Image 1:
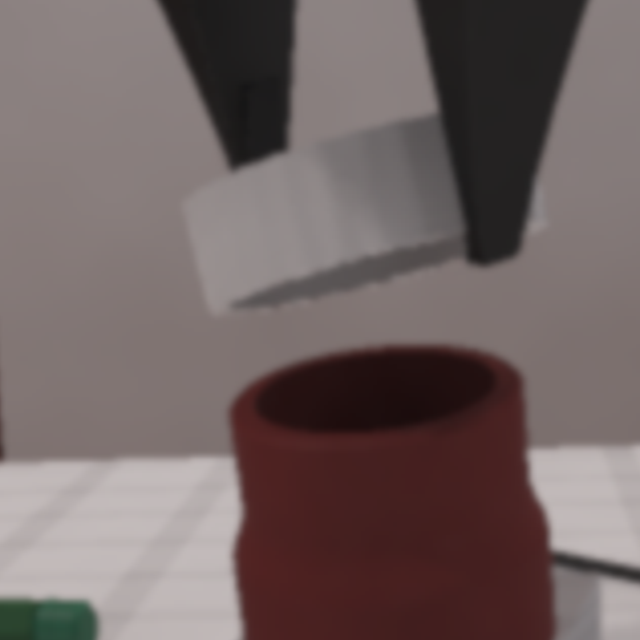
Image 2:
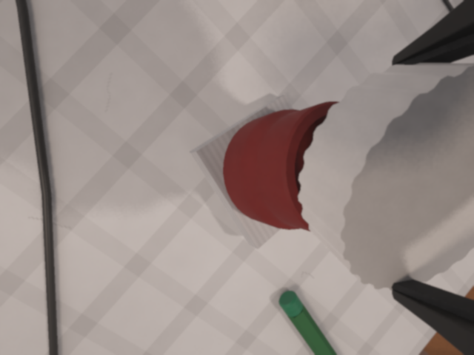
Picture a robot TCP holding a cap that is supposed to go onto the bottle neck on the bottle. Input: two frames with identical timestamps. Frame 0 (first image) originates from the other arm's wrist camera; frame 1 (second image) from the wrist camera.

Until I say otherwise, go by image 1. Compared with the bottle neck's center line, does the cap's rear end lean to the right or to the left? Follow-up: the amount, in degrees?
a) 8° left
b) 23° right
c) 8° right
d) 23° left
a
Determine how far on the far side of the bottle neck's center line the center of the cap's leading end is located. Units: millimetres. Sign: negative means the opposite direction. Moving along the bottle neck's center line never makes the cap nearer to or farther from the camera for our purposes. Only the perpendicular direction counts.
2
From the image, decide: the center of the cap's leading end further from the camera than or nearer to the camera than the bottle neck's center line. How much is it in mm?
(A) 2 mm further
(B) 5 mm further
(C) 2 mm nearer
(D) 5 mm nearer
A
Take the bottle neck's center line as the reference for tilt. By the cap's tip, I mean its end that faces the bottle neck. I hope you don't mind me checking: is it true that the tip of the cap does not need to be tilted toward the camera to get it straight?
Yes
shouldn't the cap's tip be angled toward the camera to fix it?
no
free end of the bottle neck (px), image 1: (374,389)
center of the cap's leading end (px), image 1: (377,269)
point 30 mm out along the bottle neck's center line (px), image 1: (353,184)
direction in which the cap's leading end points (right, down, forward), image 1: [0.25, 0.96, 0.10]
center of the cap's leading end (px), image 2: (384,168)
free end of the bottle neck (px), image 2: (340,169)
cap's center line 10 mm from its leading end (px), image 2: (420,184)
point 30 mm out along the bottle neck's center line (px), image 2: (448,168)
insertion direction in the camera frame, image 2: [-0.42, -0.02, 0.91]
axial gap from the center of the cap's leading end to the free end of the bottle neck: 17 mm
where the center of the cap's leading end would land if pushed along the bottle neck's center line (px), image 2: (333,169)
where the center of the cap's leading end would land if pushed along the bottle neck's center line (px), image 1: (388,384)
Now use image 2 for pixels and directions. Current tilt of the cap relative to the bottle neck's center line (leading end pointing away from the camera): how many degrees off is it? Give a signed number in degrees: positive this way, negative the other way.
6
